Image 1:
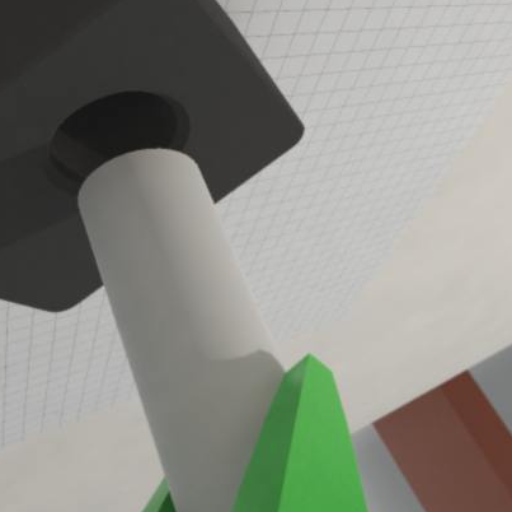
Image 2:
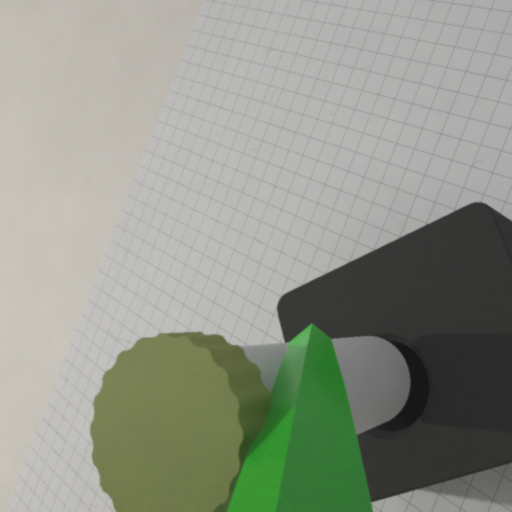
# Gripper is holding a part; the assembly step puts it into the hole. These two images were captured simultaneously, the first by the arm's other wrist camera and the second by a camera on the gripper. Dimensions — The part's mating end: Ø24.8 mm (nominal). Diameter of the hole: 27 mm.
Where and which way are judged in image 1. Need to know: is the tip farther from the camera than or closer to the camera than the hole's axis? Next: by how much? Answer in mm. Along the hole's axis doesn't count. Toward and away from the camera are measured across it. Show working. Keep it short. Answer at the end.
Image 1: tip at (140, 187), hole at (120, 146)
Image 2: tip at (370, 379), hole at (385, 385)
Let g be the gap along the axis, d the offset away from image 1's camera, and s the offset to the right in image 1
s ≈ -0.3 mm
In image 1 it looks 8.9 mm out along the axis: 0.79 g + 0.62 d = 8.9
In image 2 it looks -2.1 mm across the axis (down is positive): -0.99 d - 0.11 s = -2.1
Solving: g = 9.6 mm, d = 2.2 mm
Answer: farther, 2.2 mm

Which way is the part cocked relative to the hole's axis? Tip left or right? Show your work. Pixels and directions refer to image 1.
Tip at (140, 187)
50 mm back along its center line: (222, 404)
If it were straight, that would be at (252, 394)
The difference has a component of 30.7 px left
At about 5.89 px/mm, that's 30.7 / 5.89 = 5.2 mm
Its tail end leans asin(5.2 / 50) = 6° that way, so its tip points right
Answer: right
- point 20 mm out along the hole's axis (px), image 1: (159, 219)
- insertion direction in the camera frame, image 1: [-0.52, -0.77, 0.37]
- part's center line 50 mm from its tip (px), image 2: (278, 402)
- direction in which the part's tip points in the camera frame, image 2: [0.40, 0.13, 0.90]
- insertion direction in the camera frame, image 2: [0.50, 0.18, 0.85]
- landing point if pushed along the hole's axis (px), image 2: (386, 378)
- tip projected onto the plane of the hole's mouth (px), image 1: (121, 153)

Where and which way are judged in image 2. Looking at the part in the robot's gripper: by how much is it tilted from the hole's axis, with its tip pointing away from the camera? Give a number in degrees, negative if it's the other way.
6

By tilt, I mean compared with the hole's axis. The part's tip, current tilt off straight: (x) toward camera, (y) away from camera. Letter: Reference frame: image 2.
y

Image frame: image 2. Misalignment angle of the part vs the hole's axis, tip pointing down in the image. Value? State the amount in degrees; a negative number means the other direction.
-4

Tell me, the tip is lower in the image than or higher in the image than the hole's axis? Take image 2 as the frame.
higher

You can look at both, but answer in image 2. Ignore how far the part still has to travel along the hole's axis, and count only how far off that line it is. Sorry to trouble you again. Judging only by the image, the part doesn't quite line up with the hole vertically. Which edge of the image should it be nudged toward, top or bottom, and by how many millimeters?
Bottom, 2.2 mm
